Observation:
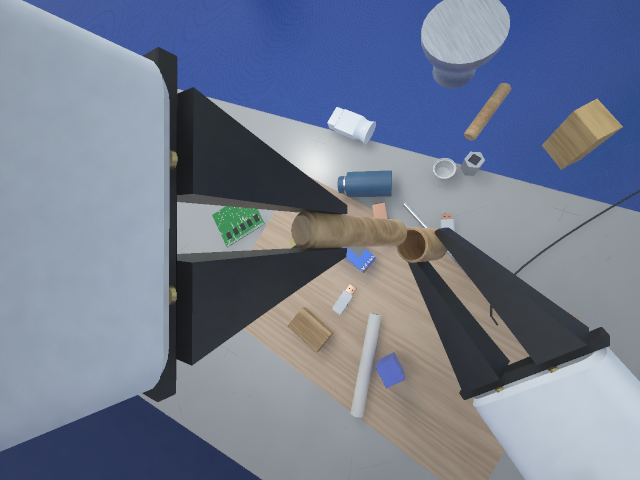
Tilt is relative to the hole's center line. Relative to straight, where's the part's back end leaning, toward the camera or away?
It's leaning toward the camera.

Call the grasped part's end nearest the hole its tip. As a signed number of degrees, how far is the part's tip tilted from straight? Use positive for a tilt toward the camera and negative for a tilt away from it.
-4°

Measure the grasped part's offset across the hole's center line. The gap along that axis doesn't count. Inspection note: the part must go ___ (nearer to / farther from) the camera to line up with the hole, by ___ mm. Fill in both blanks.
Nearer to, 10.7 mm

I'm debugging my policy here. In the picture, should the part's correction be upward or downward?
Downward

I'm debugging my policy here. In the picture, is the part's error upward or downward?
Upward

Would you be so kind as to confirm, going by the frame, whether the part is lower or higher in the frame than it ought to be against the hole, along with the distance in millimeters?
Higher, 8.6 mm
